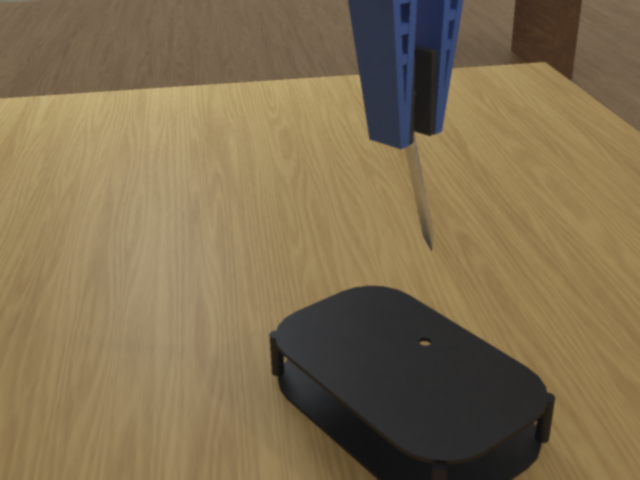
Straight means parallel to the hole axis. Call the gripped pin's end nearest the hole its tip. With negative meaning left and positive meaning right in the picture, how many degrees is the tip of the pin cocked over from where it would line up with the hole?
12°

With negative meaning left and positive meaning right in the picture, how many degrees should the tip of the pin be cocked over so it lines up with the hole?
-12°

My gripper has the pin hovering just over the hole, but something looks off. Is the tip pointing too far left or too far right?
Too far right.

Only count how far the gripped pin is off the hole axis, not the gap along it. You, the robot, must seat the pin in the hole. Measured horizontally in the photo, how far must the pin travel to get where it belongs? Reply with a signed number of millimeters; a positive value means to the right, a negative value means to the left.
-0.9 mm

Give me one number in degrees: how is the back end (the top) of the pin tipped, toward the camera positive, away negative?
+3°

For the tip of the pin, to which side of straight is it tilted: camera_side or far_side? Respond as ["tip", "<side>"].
["tip", "far_side"]
